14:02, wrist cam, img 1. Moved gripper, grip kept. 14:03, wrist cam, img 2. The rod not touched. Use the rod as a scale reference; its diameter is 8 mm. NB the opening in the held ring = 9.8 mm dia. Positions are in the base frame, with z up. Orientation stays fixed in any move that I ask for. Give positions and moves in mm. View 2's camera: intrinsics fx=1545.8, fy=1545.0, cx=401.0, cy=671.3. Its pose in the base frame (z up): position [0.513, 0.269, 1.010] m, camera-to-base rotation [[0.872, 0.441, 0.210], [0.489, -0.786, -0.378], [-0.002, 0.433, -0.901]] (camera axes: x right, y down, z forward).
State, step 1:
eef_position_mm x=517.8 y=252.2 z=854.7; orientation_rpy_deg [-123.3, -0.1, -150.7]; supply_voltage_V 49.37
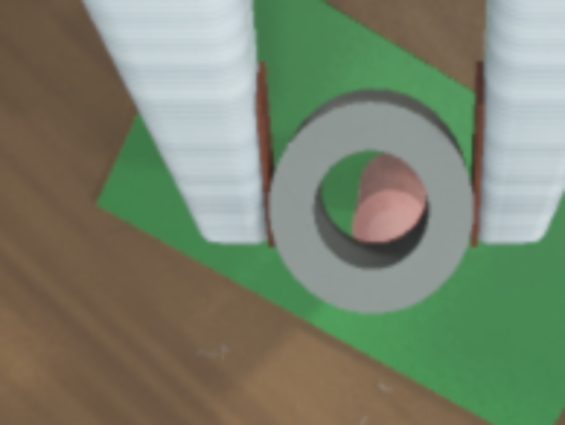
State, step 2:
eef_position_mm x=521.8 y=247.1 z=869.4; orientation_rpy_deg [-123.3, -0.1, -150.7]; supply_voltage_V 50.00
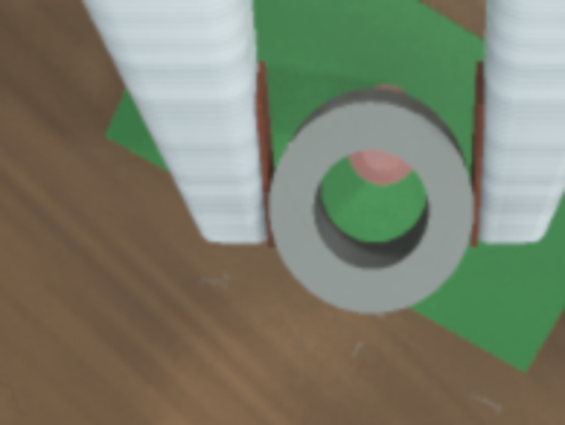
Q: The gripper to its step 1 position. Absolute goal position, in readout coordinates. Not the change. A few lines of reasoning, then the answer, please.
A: Now at x=521.8 y=247.1 z=869.4
Move by x=-4.0 y=5.1 z=-14.7
x: 521.8 - 4.0 = 517.8
y: 247.1 + 5.1 = 252.2
z: 869.4 - 14.7 = 854.7
Answer: x=517.8 y=252.2 z=854.7

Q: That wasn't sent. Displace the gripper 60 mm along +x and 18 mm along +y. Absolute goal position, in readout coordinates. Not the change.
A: x=581.8 y=265.1 z=869.4
